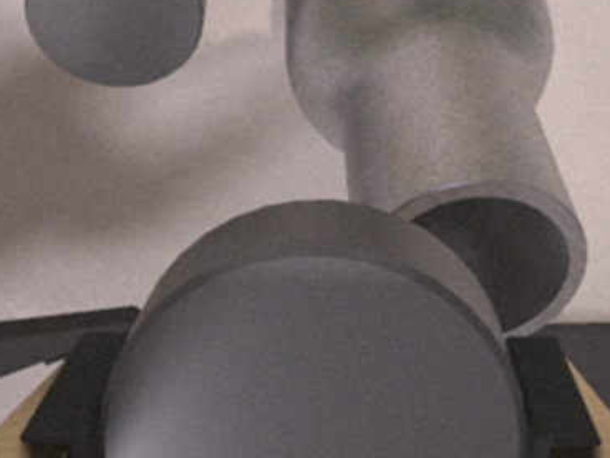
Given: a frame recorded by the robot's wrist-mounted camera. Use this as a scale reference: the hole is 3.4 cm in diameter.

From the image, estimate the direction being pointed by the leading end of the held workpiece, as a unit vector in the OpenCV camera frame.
[-0.01, -0.18, 0.98]

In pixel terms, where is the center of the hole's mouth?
(472, 272)

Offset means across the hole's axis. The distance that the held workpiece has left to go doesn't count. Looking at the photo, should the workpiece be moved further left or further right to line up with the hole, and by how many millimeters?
Further right, 23.7 mm

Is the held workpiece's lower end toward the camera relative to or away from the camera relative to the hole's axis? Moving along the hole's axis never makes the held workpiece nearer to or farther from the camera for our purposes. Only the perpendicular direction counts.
toward

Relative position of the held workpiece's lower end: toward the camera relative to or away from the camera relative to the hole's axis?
toward

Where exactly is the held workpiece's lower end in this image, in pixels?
(326, 281)

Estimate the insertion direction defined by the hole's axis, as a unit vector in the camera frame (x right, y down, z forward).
[-0.08, -0.52, 0.85]

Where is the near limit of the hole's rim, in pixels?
(465, 198)

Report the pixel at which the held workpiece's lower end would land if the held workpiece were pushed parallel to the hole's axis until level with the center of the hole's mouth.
(323, 229)

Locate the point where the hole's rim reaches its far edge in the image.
(479, 339)

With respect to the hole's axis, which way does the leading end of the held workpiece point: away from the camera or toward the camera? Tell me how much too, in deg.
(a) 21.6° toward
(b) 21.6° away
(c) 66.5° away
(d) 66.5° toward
b

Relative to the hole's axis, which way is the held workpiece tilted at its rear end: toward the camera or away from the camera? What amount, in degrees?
toward, 21.6°

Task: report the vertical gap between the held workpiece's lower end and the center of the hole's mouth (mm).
11.8 mm

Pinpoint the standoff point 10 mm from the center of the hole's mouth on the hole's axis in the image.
(483, 316)

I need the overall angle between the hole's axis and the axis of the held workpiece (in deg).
21.6°
